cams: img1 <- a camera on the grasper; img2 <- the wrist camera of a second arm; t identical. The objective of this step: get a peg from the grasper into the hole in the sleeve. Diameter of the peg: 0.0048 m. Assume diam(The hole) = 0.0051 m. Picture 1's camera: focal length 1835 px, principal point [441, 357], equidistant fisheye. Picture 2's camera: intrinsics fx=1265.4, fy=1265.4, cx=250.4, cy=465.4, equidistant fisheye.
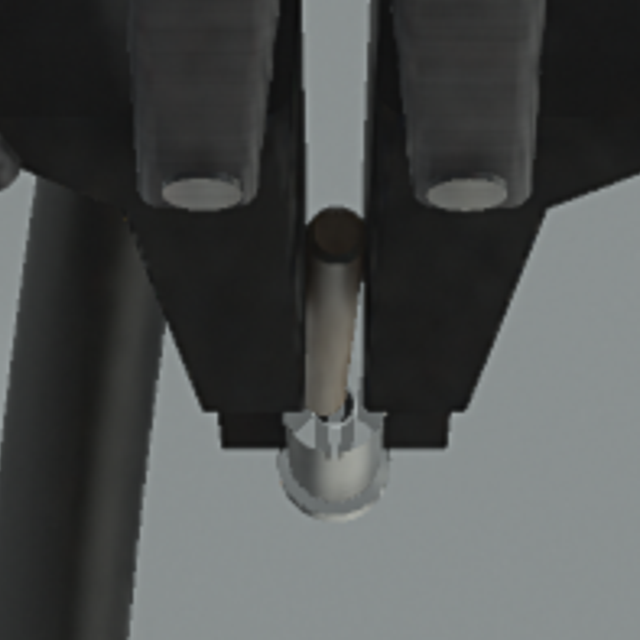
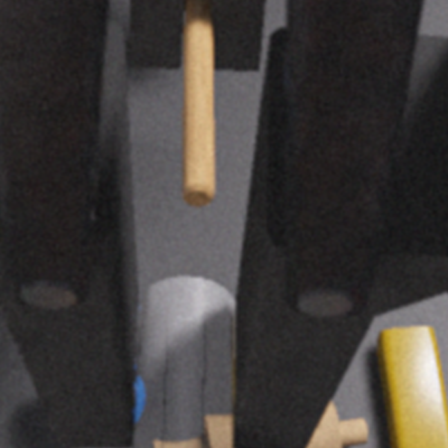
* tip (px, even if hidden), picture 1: [323, 395]
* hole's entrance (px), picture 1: [334, 403]
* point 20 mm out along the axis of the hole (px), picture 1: [334, 354]
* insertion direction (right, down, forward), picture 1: [-0.06, 0.30, 0.95]
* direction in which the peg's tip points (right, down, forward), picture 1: [-0.08, 0.22, 0.97]
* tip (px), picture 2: [198, 198]
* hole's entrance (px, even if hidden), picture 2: [186, 305]
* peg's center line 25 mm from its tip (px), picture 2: [198, 93]
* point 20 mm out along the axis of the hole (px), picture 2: [190, 193]
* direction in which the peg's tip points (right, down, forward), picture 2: [0.03, 0.83, -0.56]
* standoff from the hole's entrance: 24.4 mm
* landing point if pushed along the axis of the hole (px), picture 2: [194, 332]
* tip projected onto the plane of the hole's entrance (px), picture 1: [324, 452]
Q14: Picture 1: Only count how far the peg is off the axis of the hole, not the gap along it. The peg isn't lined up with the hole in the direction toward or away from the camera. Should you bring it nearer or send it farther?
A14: Farther
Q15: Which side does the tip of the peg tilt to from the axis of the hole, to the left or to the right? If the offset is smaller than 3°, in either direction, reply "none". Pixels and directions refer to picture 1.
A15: none
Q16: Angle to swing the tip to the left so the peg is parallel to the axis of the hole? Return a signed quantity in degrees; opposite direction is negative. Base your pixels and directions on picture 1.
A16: -1
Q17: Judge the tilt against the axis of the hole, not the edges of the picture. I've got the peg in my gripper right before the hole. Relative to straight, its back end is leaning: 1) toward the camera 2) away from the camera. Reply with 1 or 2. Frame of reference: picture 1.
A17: 1
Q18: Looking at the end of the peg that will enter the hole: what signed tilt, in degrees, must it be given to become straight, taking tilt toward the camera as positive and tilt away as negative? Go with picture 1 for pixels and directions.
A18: 5°
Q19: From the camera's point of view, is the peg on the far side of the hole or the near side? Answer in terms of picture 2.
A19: The far side
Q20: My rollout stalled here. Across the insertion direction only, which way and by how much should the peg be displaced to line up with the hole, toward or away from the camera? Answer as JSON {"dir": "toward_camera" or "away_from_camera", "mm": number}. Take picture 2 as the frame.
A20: {"dir": "toward_camera", "mm": 6.2}
